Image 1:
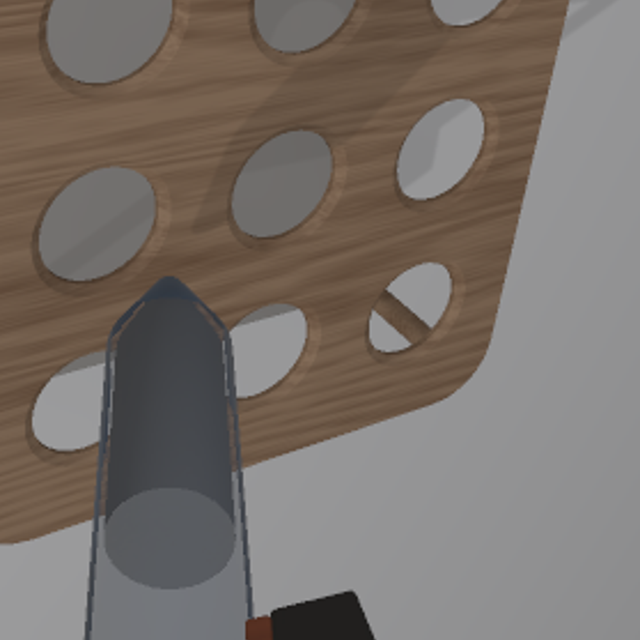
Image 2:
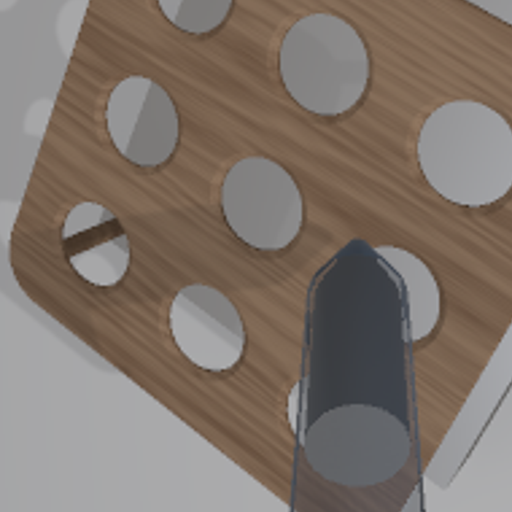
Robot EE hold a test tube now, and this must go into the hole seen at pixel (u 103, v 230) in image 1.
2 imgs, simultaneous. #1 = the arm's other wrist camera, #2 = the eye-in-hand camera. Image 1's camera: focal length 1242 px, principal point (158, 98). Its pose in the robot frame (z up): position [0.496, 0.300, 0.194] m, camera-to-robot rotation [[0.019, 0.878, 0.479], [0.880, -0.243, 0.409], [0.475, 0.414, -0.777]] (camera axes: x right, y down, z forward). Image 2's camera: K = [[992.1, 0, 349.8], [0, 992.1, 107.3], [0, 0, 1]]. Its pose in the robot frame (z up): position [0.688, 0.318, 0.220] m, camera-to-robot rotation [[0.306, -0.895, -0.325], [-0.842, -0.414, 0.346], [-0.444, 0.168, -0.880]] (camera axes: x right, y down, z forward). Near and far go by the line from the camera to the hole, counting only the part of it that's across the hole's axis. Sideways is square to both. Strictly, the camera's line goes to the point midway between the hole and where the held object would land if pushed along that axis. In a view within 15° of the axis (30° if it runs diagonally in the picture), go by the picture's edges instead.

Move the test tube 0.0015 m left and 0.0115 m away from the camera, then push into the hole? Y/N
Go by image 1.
No. That move goes the wrong way. Swing the test tube's tail end 22° right and 20° away from the camera, pivoting on its leading end. Move the test tube 0.0015 m left and 0.0115 m towards the camera. Then guide it straight in.

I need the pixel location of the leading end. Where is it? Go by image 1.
(169, 288)

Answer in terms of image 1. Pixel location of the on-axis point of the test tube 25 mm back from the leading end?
(169, 396)

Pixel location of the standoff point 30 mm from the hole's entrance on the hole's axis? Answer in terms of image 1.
(208, 348)

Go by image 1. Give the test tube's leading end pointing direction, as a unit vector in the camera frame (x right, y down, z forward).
[0.01, -0.41, 0.91]

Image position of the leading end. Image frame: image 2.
(357, 248)

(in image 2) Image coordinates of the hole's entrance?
(390, 297)

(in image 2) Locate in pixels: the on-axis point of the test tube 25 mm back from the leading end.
(357, 333)

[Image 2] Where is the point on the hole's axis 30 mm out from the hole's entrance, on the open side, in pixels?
(314, 359)

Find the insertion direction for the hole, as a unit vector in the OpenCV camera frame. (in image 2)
[0.44, -0.17, 0.88]

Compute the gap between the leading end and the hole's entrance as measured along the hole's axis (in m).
0.0063

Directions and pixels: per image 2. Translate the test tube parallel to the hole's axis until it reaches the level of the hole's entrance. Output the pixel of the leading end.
(372, 238)

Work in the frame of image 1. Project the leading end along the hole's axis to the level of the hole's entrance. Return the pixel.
(149, 266)

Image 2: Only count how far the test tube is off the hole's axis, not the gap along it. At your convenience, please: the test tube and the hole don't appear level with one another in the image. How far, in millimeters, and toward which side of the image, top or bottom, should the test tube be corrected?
Toward the bottom, 10.8 mm

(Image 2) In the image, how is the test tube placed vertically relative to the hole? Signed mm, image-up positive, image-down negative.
+10.8 mm
